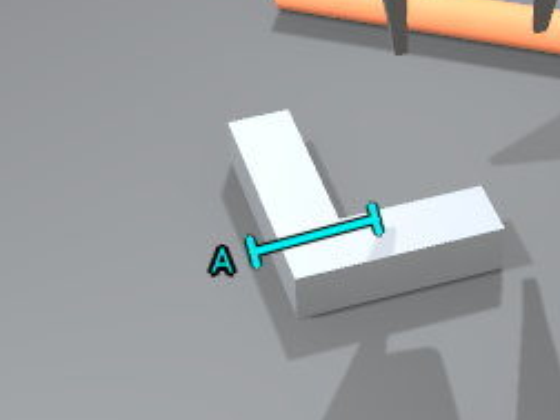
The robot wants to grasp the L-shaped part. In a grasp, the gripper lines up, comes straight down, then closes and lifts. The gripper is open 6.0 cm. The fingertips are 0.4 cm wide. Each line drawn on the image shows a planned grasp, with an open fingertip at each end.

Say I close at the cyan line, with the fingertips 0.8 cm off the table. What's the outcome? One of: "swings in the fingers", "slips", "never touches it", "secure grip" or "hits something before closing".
secure grip
